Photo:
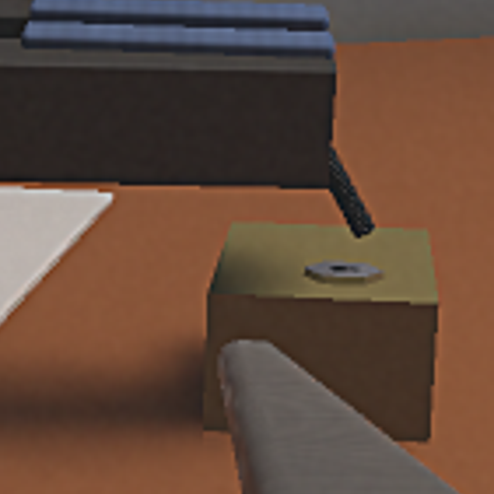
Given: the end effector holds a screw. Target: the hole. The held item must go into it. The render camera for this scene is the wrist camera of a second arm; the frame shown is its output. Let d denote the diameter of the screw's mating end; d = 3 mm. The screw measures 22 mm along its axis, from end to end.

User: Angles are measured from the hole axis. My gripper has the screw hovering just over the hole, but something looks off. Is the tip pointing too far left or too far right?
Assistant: Too far right.
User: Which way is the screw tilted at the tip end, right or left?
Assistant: Right
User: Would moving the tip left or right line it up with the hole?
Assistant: Left
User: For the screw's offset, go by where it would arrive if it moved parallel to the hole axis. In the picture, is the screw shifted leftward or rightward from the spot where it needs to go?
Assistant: It's shifted rightward.
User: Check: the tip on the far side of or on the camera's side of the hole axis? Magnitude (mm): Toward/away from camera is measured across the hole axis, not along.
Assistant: Far side, 2.0 mm
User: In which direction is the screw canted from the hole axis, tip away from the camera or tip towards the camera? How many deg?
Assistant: Hard to tell from this view: somewhere between 7° towards and 27° away. A closer look or another angle would help.
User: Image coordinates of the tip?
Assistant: x=365, y=231
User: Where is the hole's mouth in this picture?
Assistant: x=344, y=268
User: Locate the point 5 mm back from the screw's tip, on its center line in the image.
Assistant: x=346, y=197
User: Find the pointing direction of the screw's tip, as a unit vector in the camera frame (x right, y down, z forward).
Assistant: [0.49, 0.79, 0.37]
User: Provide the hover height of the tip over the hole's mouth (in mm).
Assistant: 4.3 mm
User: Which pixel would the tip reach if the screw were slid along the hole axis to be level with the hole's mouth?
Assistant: x=363, y=266
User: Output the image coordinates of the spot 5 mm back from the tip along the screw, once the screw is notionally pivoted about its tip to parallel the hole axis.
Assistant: x=367, y=190
